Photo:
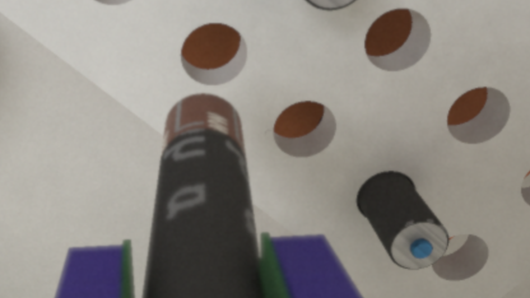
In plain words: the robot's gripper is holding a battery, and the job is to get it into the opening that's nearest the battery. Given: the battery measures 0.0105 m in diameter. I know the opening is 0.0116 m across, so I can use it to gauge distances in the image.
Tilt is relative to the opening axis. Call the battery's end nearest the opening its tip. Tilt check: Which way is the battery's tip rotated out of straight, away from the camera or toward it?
The tip is rotated 2° away from the camera.

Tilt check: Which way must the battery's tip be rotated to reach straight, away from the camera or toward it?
The tip must be rotated 2° toward the camera.

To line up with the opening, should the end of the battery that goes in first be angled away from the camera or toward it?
toward

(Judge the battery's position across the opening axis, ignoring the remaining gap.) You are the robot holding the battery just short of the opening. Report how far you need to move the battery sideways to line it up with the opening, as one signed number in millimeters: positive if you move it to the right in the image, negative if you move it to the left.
+4 mm

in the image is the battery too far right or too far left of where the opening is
too far left

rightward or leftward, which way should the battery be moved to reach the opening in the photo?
rightward

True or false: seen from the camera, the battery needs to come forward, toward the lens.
True

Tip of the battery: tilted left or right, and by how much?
Right by 5°

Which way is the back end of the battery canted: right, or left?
It's canted left.

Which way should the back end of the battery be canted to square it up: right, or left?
It should be canted right.
